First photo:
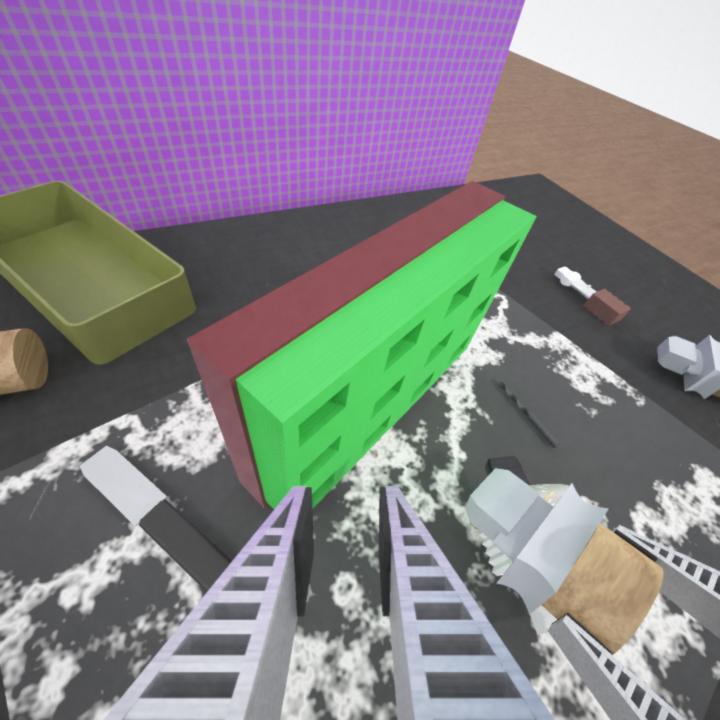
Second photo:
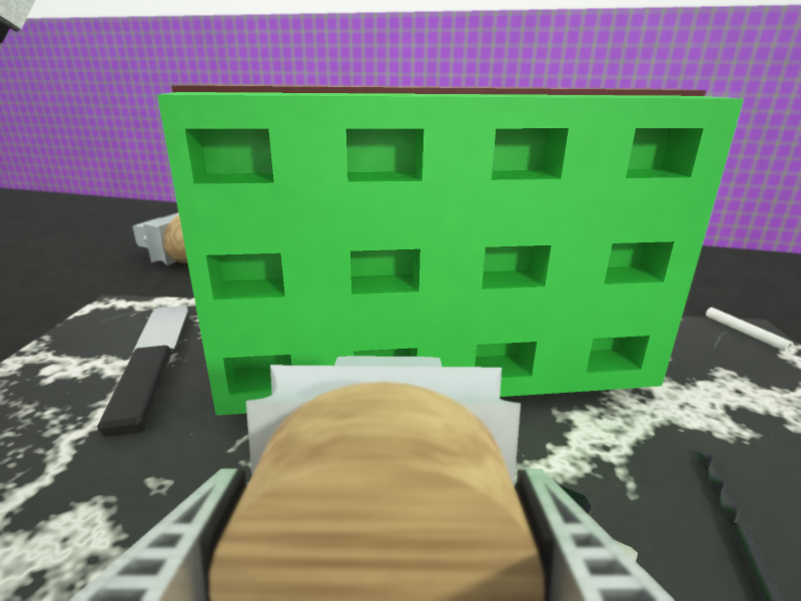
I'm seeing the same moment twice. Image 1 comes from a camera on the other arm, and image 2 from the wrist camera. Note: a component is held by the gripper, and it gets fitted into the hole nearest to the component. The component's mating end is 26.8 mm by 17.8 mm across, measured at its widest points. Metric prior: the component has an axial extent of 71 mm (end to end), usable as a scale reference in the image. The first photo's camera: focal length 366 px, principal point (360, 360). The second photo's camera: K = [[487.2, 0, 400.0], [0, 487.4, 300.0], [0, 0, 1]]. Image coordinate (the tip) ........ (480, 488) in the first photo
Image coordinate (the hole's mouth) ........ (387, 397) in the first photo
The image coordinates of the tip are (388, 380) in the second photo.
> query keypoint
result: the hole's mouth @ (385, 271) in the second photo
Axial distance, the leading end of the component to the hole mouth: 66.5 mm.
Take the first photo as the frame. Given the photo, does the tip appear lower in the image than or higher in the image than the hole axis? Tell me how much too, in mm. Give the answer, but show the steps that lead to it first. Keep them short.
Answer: Tip at (480, 488), hole at (387, 397)
Gap along the axis ≈ 66.5 mm
Pushed straight in, it lands at (380, 408)
Its miss has a component of 13.3 px toward the bottom of the picture
Scale that way ≈ 1.75 px/mm
Offset = 13.3 / 1.75 = 7.6 mm
Answer: Lower, 7.6 mm

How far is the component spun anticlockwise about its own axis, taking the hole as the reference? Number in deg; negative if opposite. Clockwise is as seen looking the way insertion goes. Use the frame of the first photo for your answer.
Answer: -1

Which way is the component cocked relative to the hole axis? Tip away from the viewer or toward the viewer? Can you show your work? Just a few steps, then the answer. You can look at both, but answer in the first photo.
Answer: If it were straight, the component would be seen about 95° from end-on
It's seen about 82° from end-on
Its rear end leans 95 - 82 = 13° toward the viewer, so its tip points away from the viewer
Answer: Away

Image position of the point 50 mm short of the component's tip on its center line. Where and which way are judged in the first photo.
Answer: (577, 568)

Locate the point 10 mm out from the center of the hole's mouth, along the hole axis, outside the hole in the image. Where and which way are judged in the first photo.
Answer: (401, 408)

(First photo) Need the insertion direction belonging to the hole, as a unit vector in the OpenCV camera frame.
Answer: [-0.75, -0.57, 0.35]

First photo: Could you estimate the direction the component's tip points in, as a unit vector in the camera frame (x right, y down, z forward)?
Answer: [-0.67, -0.50, 0.55]

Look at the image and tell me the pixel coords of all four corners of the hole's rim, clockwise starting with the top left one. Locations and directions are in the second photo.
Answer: (350, 251), (420, 248), (419, 291), (351, 294)

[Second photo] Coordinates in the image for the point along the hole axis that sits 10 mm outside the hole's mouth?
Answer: (388, 281)

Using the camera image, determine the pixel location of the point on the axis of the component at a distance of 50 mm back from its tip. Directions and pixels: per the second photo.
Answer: (382, 495)

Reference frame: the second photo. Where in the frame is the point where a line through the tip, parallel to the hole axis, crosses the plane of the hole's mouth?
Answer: (372, 286)
